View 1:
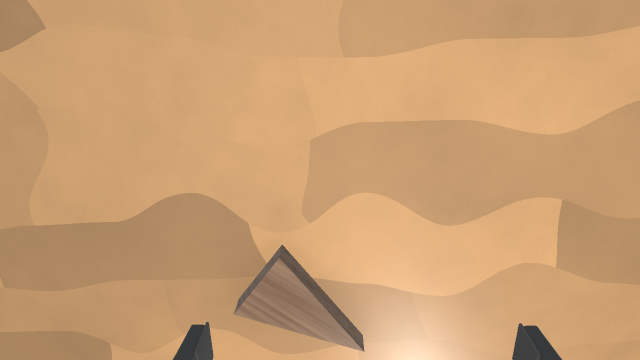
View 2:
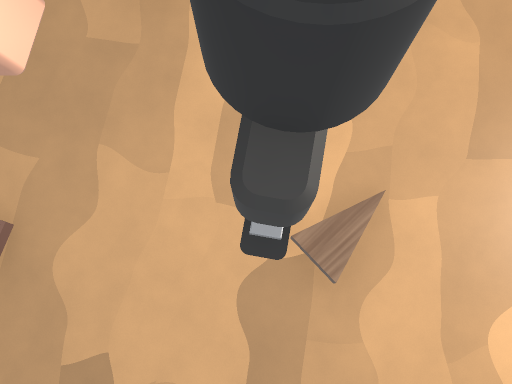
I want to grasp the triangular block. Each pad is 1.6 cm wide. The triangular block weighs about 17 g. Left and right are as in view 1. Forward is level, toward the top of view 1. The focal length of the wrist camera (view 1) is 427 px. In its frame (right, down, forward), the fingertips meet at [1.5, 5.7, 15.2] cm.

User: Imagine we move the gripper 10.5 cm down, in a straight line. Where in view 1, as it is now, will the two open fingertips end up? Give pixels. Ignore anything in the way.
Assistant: [258, 211] and [443, 210]

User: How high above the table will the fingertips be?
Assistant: -0.7 cm

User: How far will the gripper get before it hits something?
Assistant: About 9.9 cm

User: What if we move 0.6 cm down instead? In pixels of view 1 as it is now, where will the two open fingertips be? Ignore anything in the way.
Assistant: [215, 328] and [509, 330]

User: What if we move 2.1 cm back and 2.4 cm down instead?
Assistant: [230, 338] and [484, 339]

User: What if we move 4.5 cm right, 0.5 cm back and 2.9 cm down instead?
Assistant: [335, 301] and [594, 302]

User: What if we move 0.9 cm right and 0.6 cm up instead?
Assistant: [232, 352] and [548, 354]

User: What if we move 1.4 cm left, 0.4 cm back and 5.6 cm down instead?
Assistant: [213, 262] and [437, 262]

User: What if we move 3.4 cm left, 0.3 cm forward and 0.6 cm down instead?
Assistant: [124, 319] and [416, 320]

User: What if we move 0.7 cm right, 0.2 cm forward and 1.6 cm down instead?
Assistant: [238, 305] and [517, 306]
